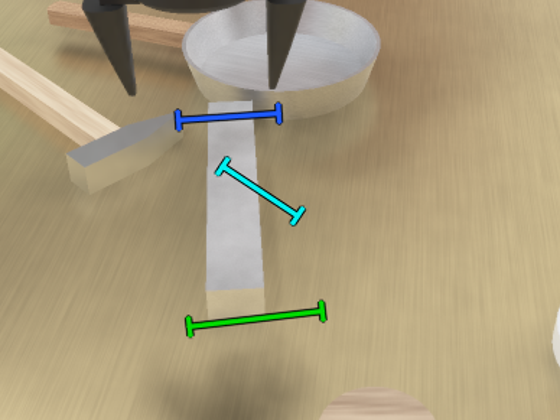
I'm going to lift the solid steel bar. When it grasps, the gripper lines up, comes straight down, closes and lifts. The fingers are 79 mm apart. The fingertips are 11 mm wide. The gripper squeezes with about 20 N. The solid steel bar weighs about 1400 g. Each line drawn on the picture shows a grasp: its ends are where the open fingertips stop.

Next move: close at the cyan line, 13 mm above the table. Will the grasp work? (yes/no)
no
